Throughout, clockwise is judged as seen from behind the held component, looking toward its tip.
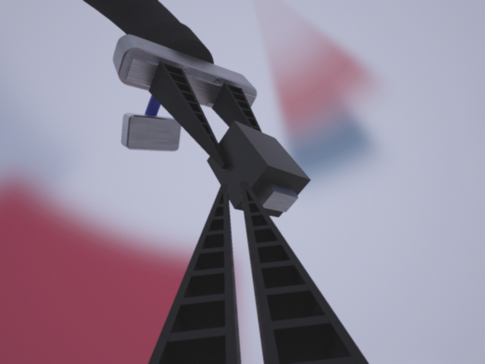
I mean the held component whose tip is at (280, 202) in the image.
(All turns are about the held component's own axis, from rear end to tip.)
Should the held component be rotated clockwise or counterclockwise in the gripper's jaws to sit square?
Clockwise
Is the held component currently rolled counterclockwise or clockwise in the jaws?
Counterclockwise
